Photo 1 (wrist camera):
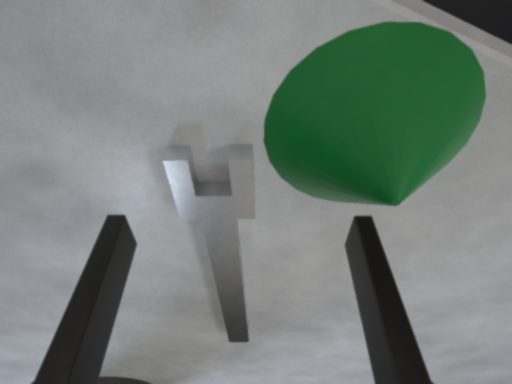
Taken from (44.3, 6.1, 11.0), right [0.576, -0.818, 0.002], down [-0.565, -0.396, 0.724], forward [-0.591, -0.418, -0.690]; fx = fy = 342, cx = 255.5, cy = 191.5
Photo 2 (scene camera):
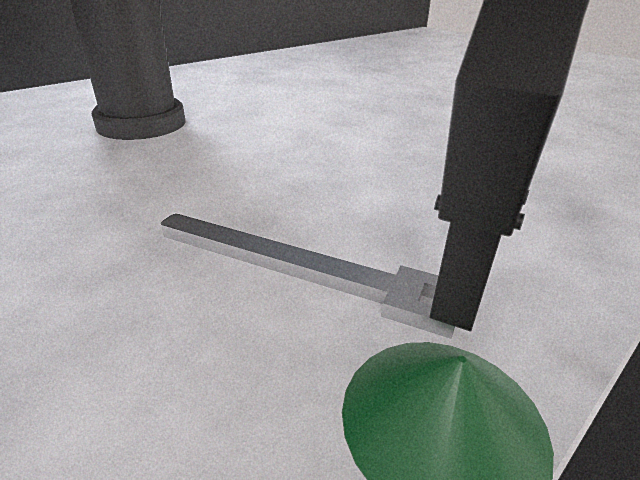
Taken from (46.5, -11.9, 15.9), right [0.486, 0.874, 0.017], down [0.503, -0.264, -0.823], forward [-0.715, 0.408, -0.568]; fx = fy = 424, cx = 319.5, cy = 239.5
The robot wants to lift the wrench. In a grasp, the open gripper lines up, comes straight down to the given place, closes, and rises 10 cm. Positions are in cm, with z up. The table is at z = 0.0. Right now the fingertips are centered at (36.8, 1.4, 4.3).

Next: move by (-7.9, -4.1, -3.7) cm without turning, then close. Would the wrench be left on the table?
No

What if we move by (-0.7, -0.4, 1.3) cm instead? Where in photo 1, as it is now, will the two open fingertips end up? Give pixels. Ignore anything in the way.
(127, 278) and (349, 279)

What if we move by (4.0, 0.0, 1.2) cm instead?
(182, 184) and (488, 186)

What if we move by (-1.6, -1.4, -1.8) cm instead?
(161, 227) and (335, 227)

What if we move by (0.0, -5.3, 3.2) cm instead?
(266, 366) and (482, 366)
